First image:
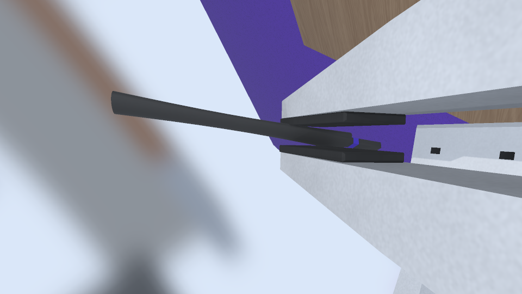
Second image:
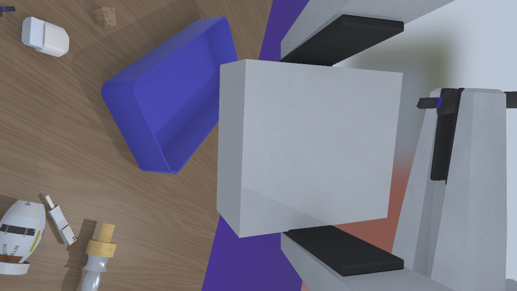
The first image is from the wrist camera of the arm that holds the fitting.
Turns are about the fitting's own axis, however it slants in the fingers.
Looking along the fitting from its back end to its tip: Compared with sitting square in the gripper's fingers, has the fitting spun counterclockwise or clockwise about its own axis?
counterclockwise
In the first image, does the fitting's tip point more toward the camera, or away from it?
away
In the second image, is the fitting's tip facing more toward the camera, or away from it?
toward
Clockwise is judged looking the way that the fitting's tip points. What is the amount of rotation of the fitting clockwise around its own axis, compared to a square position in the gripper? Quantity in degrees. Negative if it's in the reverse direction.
-22
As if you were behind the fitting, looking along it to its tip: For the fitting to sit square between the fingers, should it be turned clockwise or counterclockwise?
clockwise
